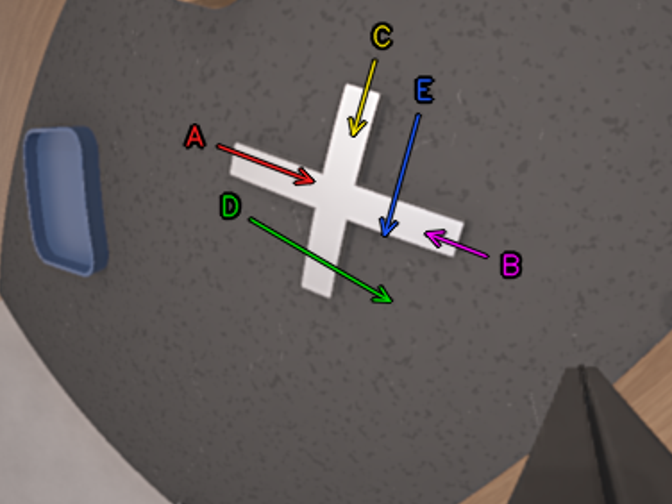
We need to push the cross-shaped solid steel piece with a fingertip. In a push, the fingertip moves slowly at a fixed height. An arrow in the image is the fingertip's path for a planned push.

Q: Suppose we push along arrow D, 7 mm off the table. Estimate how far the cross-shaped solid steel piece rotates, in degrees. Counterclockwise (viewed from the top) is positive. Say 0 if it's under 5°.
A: 40
